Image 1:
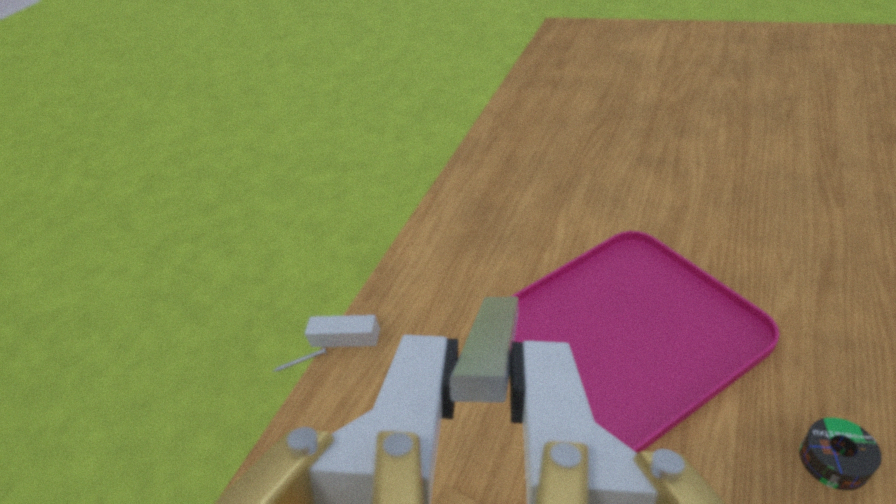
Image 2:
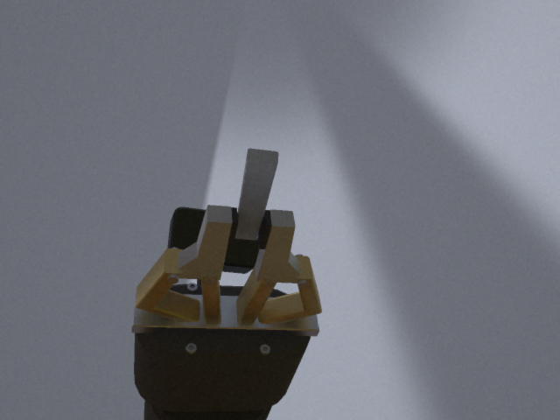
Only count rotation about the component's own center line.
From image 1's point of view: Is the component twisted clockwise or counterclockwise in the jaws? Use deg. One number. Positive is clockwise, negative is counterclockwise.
-4
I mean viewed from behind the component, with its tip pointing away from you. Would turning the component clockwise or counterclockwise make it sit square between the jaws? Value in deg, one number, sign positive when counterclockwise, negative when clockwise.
-4
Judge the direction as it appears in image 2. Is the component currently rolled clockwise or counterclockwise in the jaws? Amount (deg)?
clockwise, 4°
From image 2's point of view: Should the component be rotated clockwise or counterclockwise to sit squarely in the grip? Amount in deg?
counterclockwise, 4°
